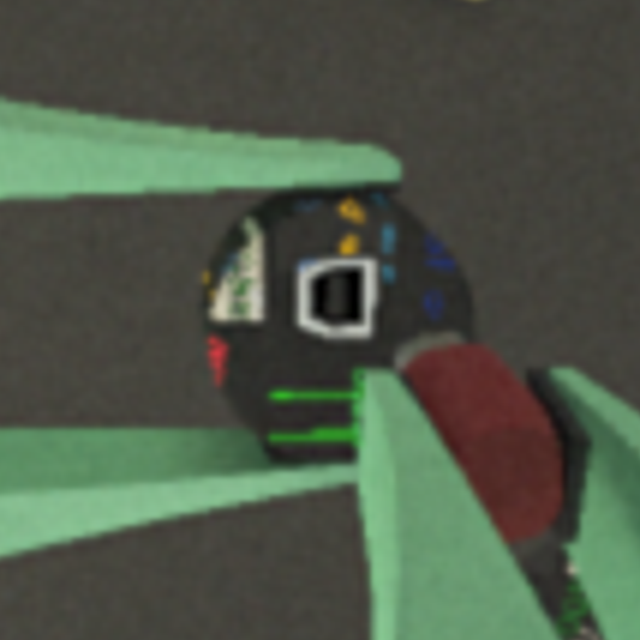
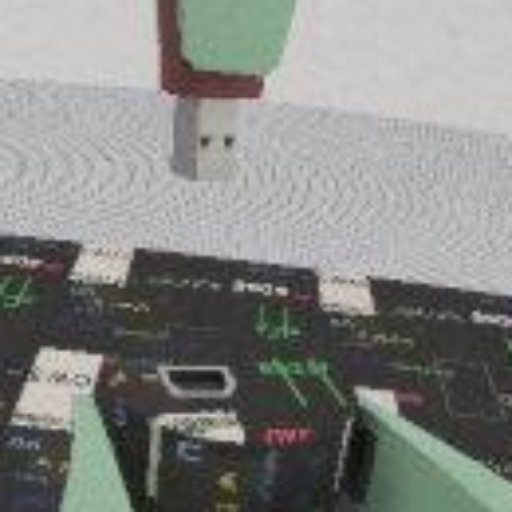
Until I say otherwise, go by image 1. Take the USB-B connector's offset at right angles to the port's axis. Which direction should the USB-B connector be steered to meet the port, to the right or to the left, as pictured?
It should be steered to the left.
